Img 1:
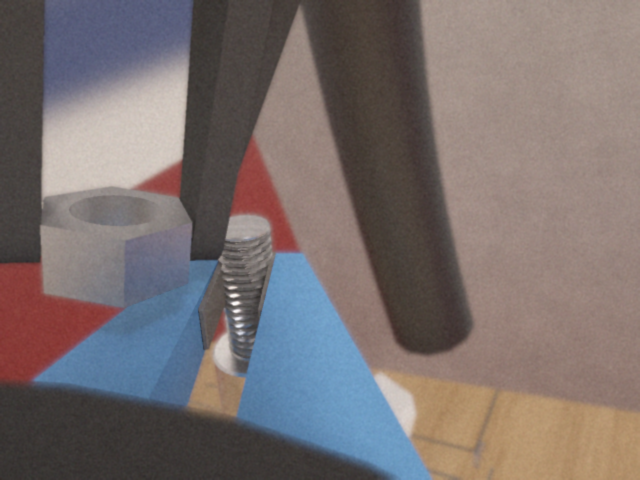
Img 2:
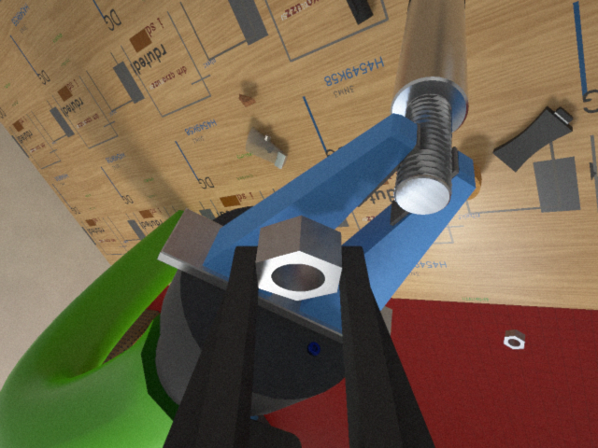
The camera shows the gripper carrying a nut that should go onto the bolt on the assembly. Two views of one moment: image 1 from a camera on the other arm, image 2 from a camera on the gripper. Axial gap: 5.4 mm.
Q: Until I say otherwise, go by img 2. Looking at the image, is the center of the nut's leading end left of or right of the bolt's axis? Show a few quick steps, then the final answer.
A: Leading end at (300, 242), bolt at (421, 197)
Gap along the axis ≈ 5.4 mm
Pushed straight on, it lands at (305, 226)
Its miss has a component of 107.2 px left
Scale that way ≈ 4.3 px/mm
Offset = 107.2 / 4.3 = 24.9 mm
So: Left
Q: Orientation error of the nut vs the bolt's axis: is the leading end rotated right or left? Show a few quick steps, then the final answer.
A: Leading end at (300, 242)
10 mm back along its center line: (298, 277)
If it were straight, that would be at (289, 276)
The difference has a component of 8.4 px right
At about 4.25 px/mm, that's 8.4 / 4.25 = 2.0 mm
Its rear end leans asin(2.0 / 10) = 12° that way, so its leading end points left
So: Left
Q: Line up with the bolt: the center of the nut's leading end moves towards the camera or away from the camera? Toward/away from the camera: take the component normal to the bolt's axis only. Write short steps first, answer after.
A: Img 2: leading end at (300, 242), bolt at (421, 197)
Img 1: leading end at (117, 272), bolt at (242, 225)
Let g be the gap along the axis, d the offset away from img 2's camera, and s the offset to the right in img 2
s ≈ -24.9 mm
In img 2 it looks 12.8 mm out along the axis: 0.71 g + 0.69 d + 0.14 s = 12.8
In img 1 it looks -5.2 mm out along the axis: 0.91 g - 0.41 d + 0.11 s = -5.2
Solving: g = 5.4 mm, d = 18.0 mm
So: Towards
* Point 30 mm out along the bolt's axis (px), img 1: (226, 74)
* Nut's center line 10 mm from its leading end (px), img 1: (117, 210)
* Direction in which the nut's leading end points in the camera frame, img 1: [-0.15, 0.92, 0.35]
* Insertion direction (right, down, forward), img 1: [0.03, 0.90, 0.44]
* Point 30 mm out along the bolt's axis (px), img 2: (412, 326)
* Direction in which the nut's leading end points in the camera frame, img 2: [0.05, -0.78, 0.63]
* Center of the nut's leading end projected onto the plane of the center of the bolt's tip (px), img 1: (124, 301)
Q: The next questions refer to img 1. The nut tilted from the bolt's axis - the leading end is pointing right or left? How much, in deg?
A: 11 degrees left
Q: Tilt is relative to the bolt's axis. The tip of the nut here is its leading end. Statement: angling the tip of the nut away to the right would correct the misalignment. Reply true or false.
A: true
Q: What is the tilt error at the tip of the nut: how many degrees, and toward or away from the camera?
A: 2° toward the camera
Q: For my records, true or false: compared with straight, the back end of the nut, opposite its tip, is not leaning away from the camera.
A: False
